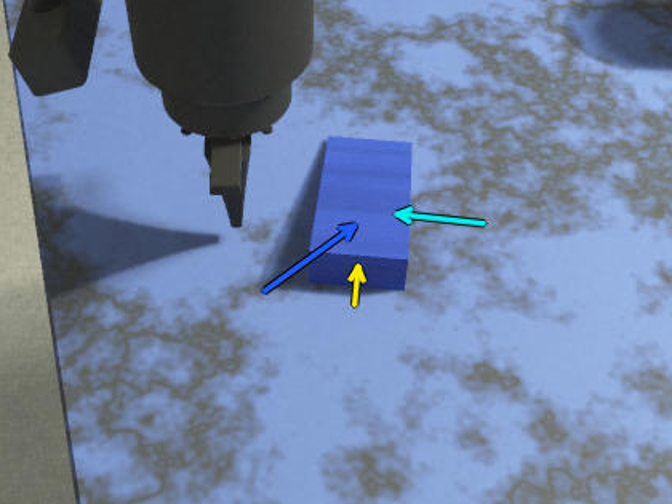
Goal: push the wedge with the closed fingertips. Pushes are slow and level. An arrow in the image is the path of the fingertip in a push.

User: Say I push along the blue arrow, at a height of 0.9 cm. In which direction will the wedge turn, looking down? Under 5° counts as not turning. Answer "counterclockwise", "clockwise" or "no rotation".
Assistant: counterclockwise
